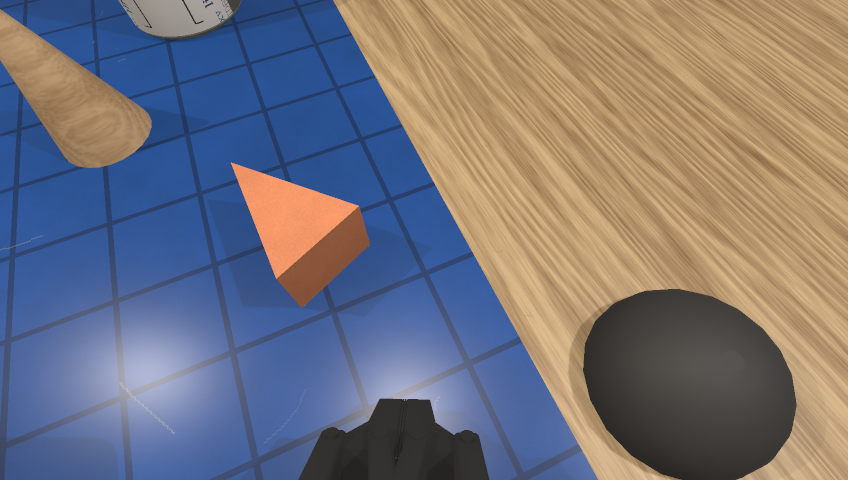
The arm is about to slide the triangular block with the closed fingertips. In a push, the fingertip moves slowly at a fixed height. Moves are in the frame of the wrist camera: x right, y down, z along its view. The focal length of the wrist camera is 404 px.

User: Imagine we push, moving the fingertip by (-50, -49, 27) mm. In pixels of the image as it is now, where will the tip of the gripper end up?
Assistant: (291, 273)

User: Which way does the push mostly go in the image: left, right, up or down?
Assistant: up

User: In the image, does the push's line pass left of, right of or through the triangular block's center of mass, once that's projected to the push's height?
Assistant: Left of it

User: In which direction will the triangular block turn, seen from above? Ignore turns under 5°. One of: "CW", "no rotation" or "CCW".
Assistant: CW

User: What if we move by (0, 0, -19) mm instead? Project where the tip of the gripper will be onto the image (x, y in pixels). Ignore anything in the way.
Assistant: (401, 439)

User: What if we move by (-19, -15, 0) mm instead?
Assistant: (352, 373)

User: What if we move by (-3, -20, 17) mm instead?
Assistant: (400, 347)
